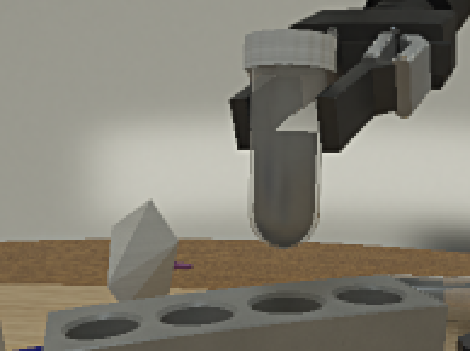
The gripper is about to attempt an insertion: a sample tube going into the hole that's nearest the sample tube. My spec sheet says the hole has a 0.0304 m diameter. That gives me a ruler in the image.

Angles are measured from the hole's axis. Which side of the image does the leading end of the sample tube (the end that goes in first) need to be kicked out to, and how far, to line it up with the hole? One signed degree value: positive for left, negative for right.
-2°
